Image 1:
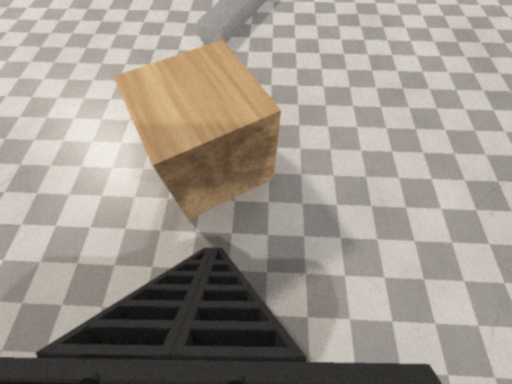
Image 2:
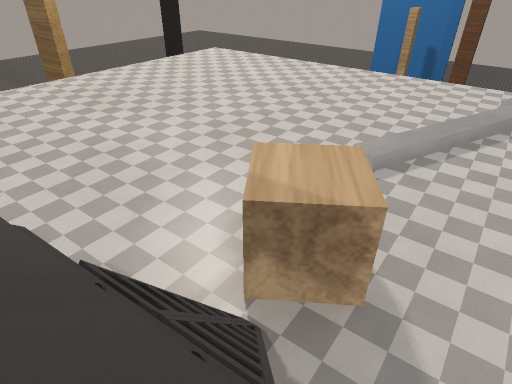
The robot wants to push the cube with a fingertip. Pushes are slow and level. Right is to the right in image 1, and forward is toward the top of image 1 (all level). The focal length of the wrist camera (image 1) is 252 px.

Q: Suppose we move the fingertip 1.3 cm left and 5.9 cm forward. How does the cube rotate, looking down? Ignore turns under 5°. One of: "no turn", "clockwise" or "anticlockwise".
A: clockwise
